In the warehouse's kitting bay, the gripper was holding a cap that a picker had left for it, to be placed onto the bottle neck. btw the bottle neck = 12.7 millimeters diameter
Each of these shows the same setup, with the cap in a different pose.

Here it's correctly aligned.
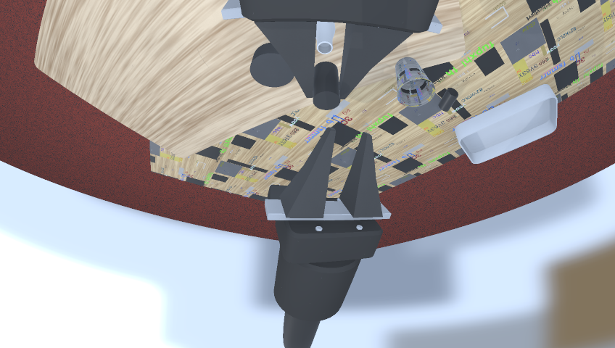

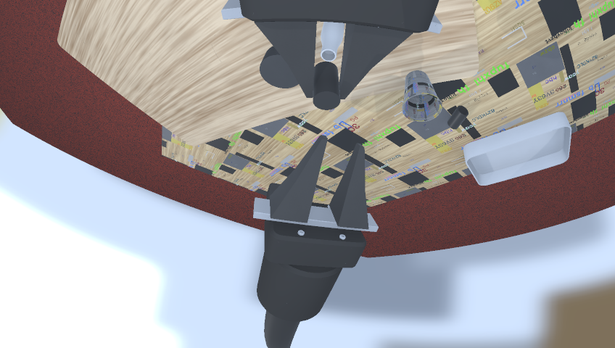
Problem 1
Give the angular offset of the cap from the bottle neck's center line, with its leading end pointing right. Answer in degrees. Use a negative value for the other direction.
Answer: -7.4

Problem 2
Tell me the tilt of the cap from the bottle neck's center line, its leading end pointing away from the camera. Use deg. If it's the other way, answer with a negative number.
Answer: 0.8
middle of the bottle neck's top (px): (328, 55)
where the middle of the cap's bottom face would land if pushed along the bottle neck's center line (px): (329, 50)

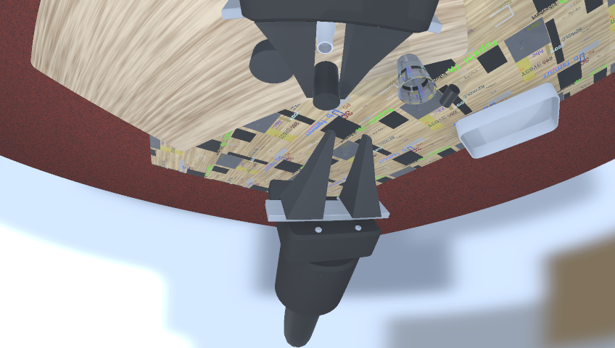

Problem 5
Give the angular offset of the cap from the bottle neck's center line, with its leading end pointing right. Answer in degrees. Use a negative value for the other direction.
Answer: 0.0

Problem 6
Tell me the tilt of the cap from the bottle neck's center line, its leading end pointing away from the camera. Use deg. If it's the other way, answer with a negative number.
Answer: 0.2
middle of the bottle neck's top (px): (325, 48)
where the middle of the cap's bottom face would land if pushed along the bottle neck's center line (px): (325, 47)

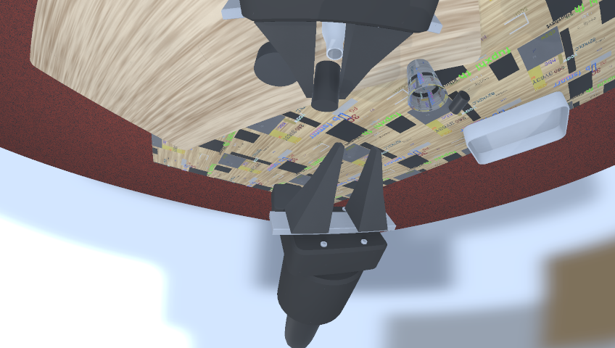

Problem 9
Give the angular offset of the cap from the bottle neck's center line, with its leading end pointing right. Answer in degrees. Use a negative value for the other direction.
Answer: 4.4

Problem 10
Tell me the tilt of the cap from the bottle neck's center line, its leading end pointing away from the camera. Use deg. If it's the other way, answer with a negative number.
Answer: -11.2
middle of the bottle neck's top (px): (334, 53)
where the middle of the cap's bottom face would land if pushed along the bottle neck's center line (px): (328, 53)

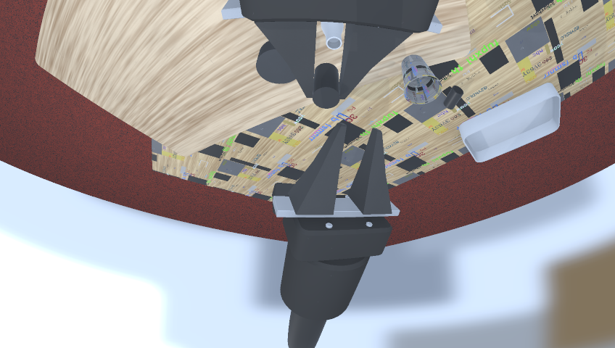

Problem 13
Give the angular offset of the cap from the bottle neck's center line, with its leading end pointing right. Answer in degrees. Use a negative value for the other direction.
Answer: 1.0

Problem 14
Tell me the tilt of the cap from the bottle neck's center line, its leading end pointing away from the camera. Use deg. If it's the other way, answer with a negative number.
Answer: 8.2
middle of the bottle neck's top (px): (334, 43)
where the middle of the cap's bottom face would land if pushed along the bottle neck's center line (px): (325, 49)

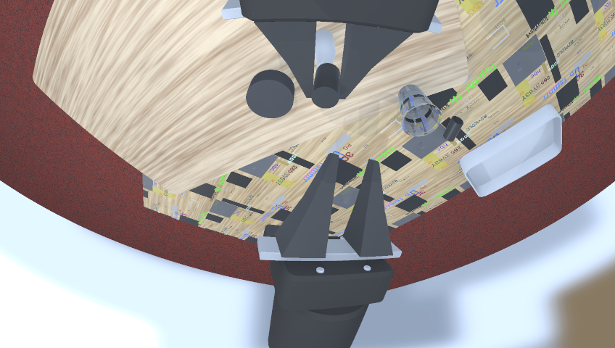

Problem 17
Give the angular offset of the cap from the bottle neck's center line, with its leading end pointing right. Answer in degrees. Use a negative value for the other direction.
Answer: 5.7

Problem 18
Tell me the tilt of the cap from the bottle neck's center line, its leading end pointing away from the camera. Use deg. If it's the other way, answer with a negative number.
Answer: -1.4
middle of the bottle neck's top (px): (325, 68)
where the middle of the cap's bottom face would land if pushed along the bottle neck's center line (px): (327, 69)

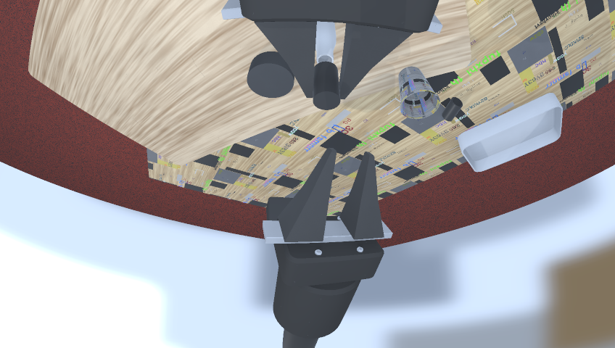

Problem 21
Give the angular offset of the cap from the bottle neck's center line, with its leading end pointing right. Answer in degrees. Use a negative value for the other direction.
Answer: -0.2

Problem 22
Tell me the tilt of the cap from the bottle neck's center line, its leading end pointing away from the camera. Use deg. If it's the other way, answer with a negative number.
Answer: -0.1
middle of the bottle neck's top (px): (325, 60)
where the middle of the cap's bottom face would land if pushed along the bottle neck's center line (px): (325, 61)
